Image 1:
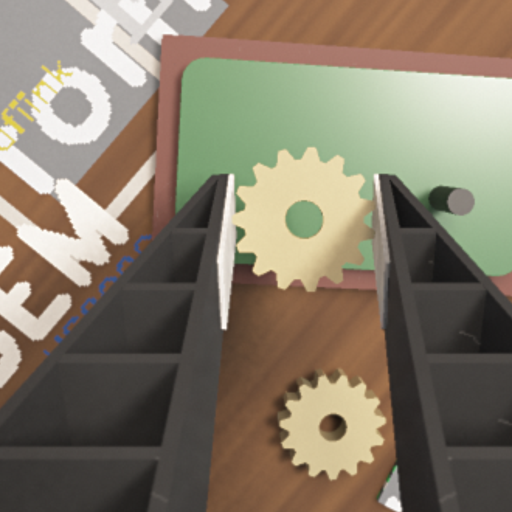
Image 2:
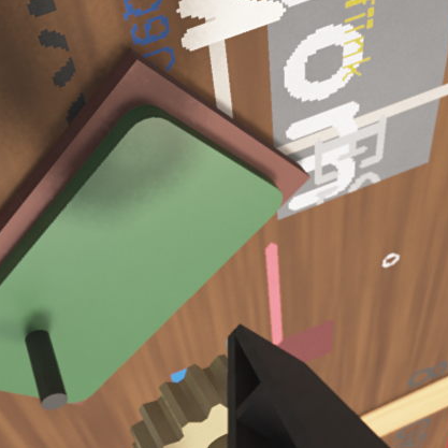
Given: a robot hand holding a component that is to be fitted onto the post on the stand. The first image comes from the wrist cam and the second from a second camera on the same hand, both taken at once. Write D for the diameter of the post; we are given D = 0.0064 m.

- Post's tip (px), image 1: (461, 201)
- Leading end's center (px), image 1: (304, 219)
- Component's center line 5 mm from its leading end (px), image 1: (304, 219)
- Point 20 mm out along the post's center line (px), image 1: (485, 206)
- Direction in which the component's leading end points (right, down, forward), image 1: [0.00, -0.02, 1.00]
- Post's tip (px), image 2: (54, 401)
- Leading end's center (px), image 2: (199, 407)
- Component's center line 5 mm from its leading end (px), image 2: (213, 428)
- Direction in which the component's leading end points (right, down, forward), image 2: [-0.43, -0.63, 0.65]
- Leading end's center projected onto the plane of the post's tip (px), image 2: (147, 287)
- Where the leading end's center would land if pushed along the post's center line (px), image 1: (291, 210)
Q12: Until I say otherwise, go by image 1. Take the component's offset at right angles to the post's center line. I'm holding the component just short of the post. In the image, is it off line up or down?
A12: down
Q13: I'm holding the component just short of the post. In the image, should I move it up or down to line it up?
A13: up
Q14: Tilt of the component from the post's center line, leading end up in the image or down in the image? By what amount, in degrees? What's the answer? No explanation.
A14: Down, 3 deg
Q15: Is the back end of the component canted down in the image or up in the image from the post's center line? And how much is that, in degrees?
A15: Up, 3 deg
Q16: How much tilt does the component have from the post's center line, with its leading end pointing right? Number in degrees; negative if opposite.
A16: 6
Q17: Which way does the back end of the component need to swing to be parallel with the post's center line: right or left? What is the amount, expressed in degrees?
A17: Right, 6 deg
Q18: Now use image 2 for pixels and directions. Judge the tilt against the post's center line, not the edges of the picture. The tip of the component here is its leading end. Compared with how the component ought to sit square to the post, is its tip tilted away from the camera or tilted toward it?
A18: Away from the camera
